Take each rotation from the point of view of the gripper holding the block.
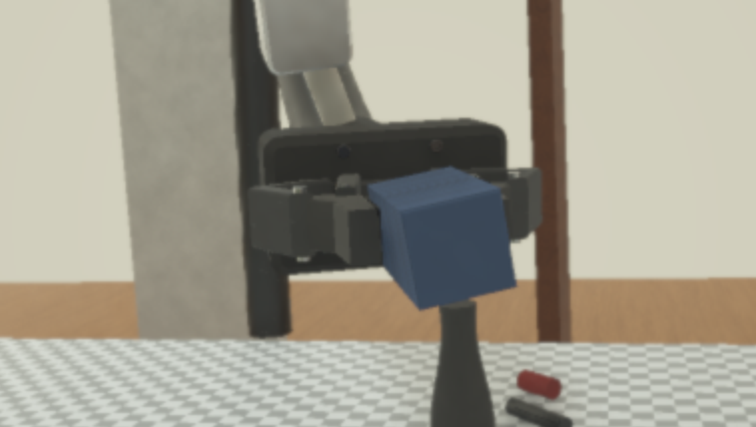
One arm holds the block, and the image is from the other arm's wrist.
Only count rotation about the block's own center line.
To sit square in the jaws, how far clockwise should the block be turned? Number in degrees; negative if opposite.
-9

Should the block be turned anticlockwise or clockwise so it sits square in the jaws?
anticlockwise

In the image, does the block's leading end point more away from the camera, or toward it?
toward
